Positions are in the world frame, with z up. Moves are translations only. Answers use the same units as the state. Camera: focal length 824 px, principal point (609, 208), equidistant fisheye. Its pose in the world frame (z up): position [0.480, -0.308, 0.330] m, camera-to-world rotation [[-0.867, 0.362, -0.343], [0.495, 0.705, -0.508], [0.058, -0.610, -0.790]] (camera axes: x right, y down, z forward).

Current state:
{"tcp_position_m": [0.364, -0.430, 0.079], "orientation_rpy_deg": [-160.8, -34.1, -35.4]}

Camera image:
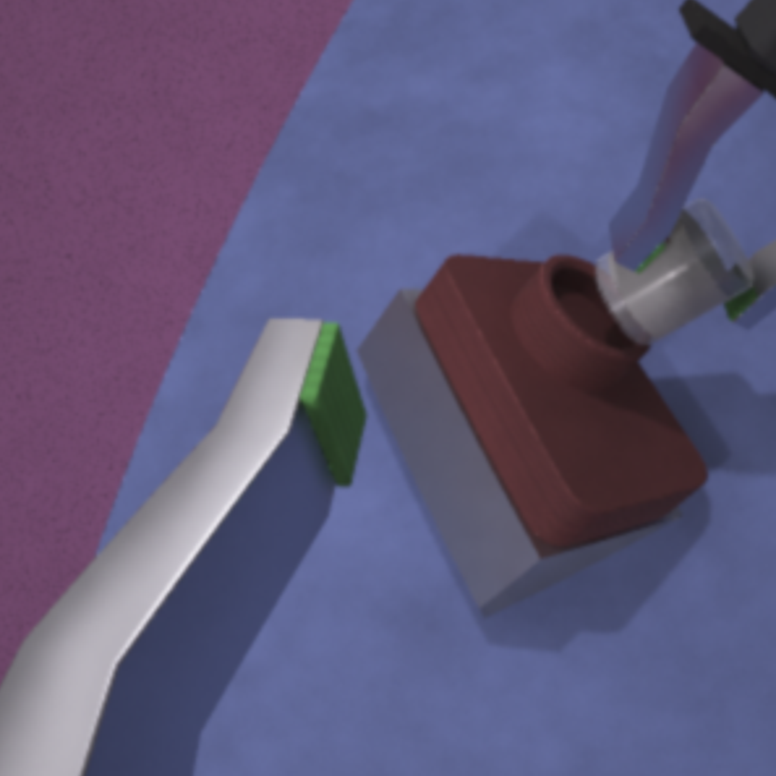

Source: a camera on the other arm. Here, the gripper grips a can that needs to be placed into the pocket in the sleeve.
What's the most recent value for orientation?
[-160.8, -34.1, -35.4]

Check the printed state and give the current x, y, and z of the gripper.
[0.364, -0.430, 0.079]
